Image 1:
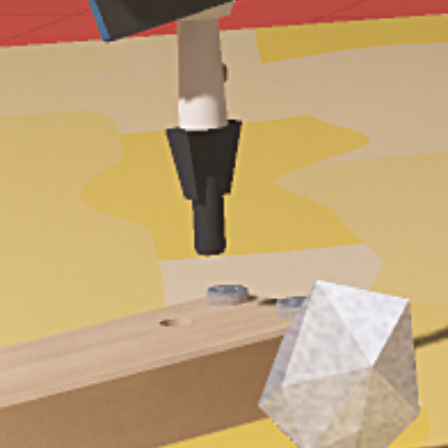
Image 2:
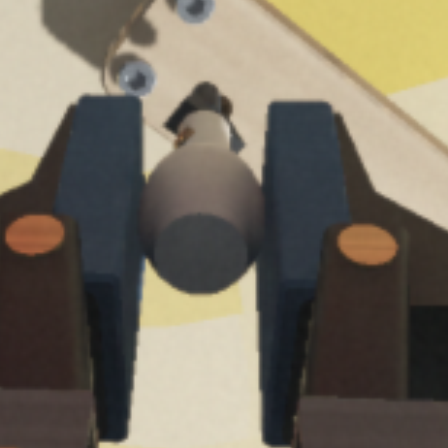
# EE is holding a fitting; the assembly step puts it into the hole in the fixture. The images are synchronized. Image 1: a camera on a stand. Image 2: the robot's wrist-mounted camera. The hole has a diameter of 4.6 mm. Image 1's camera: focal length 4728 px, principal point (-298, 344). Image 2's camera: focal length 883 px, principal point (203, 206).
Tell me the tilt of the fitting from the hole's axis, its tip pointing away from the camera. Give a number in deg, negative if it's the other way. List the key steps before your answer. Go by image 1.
Tip at (210, 252)
30 mm back along its center line: (198, 30)
If it were straight, that would be at (197, 30)
The difference has a component of 0.0 px toward the camera
At about 1.16 px/mm, that's 0.0 / 1.16 = 0.0 mm
Its rear end leans asin(0.0 / 30) = 0° that way
Answer: 0
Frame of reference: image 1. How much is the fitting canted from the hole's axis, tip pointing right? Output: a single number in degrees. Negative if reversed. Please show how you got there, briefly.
Tip at (210, 252)
30 mm back along its center line: (198, 30)
If it were straight, that would be at (197, 30)
The difference has a component of 1.2 px right
At about 7.58 px/mm, that's 1.2 / 7.58 = 0.2 mm
Its rear end leans asin(0.2 / 30) = 0° that way
Answer: 0
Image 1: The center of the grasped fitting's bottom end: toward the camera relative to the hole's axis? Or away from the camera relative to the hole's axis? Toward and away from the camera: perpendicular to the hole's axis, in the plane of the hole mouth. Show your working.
Image 1: tip at (210, 252), hole at (175, 322)
Image 2: tip at (205, 94), hole at (218, 108)
Let g be the gap along the axis, d the offset away from image 1's camera, and s the offset to the right in image 1
s ≈ 5.2 mm
In image 1 it looks 8.9 mm out along the axis: 0.98 g + 0.21 d = 8.9
In image 2 it looks -1.8 mm across the axis (right is positive): -0.99 d - 0.17 s = -1.8
Solving: g = 8.9 mm, d = 0.9 mm
Answer: Away
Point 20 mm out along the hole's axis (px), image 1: (166, 175)
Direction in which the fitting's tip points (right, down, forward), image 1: [0.08, 0.97, 0.21]
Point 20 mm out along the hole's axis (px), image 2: (218, 155)
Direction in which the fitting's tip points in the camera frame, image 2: [0.01, -0.41, 0.91]
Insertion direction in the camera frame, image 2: [0.01, -0.41, 0.91]
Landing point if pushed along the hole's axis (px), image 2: (206, 76)
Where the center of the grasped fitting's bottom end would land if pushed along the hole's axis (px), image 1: (214, 318)
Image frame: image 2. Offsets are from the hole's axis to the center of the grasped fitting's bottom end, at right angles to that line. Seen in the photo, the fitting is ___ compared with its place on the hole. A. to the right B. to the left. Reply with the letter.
B
